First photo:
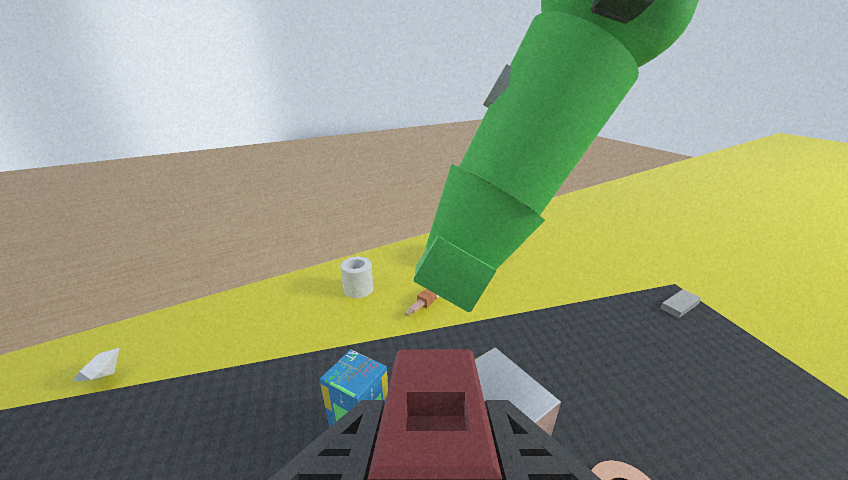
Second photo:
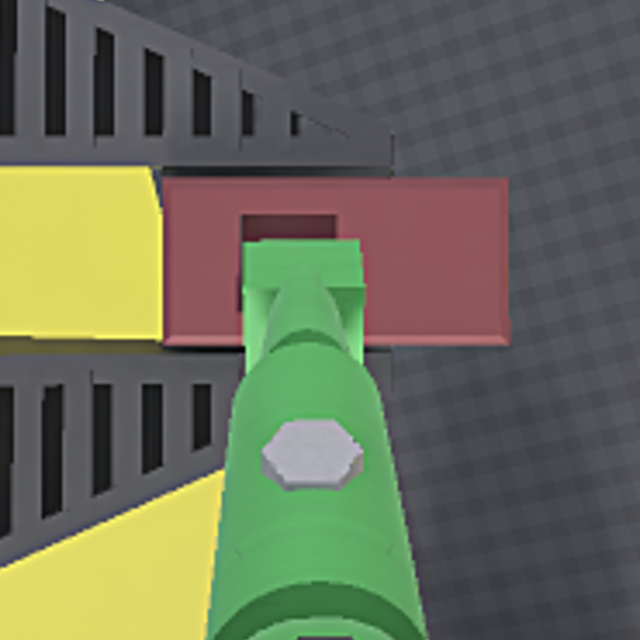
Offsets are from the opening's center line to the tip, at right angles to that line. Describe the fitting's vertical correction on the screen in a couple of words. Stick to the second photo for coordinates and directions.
Move it up

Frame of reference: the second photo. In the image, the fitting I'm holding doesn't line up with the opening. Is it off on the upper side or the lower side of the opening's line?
lower

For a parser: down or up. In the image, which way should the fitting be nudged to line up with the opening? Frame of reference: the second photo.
up

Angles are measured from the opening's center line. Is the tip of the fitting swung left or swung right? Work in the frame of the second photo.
It's swung left.

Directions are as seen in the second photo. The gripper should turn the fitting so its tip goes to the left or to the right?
So the tip goes to the right.

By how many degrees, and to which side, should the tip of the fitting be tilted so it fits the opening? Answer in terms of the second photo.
2° to the right

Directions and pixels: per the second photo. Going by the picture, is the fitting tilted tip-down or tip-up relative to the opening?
tip-up

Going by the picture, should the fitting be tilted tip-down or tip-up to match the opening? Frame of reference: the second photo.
tip-down

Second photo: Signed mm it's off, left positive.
-2.0 mm

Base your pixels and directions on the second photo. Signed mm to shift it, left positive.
2.0 mm
